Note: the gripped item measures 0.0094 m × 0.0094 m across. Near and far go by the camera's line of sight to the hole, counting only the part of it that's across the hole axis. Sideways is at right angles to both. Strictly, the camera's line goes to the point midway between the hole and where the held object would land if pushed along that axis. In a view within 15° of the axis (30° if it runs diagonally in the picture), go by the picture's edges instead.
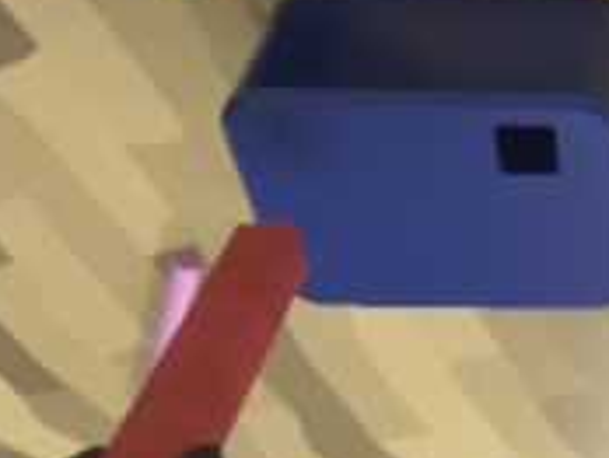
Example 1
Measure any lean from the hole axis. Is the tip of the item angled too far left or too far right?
Too far right
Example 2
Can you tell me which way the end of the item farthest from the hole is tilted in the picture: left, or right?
Left
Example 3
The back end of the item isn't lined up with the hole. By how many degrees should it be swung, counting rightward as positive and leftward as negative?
+3°
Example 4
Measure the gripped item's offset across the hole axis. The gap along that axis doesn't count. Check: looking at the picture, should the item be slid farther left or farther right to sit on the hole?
Farther right
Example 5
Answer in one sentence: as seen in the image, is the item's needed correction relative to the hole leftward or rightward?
Its needed correction is rightward.
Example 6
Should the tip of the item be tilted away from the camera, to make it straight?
No
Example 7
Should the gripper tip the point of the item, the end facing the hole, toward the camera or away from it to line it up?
Toward the camera
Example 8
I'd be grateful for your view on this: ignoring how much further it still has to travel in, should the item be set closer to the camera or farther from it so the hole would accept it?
closer
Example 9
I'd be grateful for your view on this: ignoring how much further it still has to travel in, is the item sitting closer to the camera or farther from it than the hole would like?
farther
